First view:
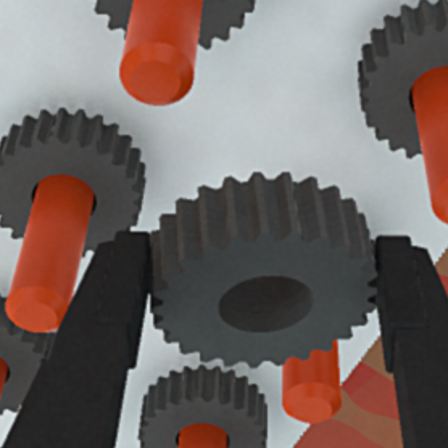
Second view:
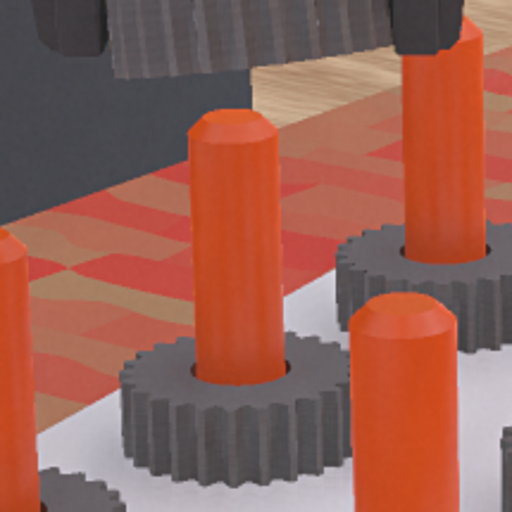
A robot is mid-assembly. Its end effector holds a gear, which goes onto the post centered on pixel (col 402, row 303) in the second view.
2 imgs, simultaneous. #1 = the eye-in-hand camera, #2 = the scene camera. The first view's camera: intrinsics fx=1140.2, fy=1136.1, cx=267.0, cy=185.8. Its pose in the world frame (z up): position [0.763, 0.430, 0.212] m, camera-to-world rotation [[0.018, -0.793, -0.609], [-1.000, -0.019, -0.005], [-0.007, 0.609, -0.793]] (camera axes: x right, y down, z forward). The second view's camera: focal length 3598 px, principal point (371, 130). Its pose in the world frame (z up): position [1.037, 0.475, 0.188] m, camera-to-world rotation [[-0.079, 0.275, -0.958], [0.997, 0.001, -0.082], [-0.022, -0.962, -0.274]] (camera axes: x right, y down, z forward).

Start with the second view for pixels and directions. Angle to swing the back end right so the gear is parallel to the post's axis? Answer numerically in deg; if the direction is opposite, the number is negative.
5
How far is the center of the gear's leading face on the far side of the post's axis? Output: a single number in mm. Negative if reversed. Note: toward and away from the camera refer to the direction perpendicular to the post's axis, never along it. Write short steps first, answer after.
The second view: leading end at (257, 59), post at (402, 303)
The first view: leading end at (258, 245), post at (155, 81)
Let g be the gap along the axis, d the offset away from the second view's camera, and s the offset to the right in the second view
s ≈ -15.1 mm
In the second view it looks 27.3 mm out along the axis: 0.95 g + 0.32 d + 0.01 s = 27.3
In the first view it looks 20.9 mm out along the axis: 0.54 g + 0.81 d + 0.23 s = 20.9
Solving: g = 24.2 mm, d = 14.0 mm
=> 14.0
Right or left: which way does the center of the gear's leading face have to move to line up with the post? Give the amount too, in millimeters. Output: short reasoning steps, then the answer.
Leading end at (257, 59), post at (402, 303)
Gap along the axis ≈ 24.2 mm
Pushed straight on, it lands at (263, 267)
Its miss has a component of 137.4 px left
Scale that way ≈ 9.09 px/mm
Offset = 137.4 / 9.09 = 15.1 mm
=> 15.1 mm right
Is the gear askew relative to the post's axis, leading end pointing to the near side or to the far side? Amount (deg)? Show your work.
If it were straight, the gear would be seen about 75° from end-on
It's seen about 87° from end-on
Its back end leans 87 - 75 = 12° to the far side, so its leading end points to the near side
=> 12 deg to the near side
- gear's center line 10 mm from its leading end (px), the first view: (265, 301)
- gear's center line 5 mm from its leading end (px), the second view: (251, 14)
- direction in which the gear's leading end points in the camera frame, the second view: [0.12, 0.99, 0.08]
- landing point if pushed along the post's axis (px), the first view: (260, 148)
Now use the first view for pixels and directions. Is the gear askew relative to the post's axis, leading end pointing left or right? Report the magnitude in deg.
7 deg left
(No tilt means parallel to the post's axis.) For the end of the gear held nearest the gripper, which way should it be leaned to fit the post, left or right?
left
